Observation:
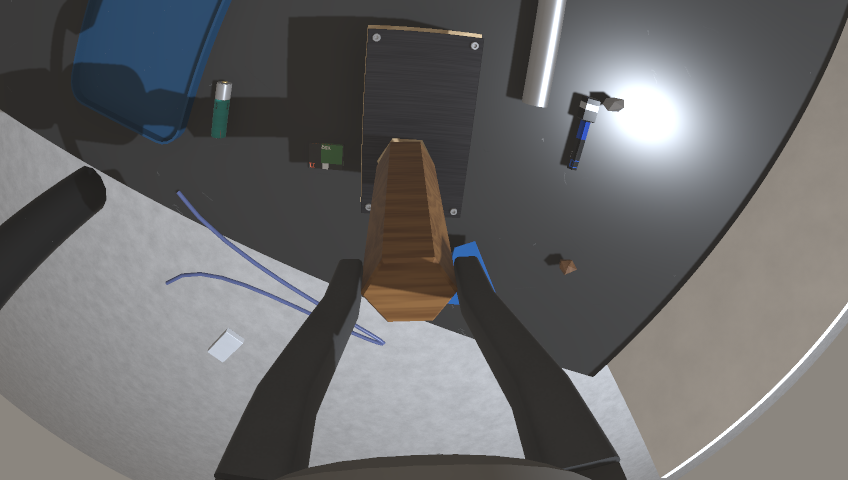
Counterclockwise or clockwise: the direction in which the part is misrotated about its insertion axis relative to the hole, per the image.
counterclockwise

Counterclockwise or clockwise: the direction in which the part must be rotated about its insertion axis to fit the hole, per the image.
clockwise

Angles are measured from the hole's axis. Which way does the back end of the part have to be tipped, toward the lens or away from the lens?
Toward the lens
